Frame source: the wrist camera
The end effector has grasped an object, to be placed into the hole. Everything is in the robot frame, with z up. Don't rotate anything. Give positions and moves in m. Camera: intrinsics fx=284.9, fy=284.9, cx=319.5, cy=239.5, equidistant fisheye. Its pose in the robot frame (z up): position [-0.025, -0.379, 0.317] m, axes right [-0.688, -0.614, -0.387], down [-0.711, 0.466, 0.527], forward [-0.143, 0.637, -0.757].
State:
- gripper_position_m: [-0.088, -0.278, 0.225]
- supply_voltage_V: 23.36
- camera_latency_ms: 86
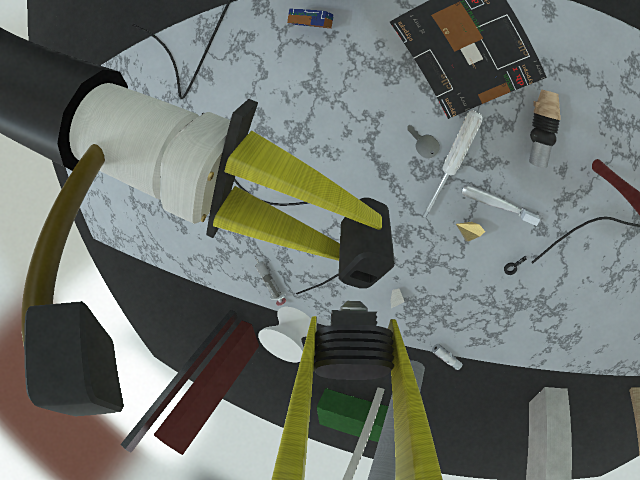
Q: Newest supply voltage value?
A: 23.36 V

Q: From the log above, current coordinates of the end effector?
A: [-0.088, -0.278, 0.225]

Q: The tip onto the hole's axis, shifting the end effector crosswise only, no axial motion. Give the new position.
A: [-0.094, -0.279, 0.222]
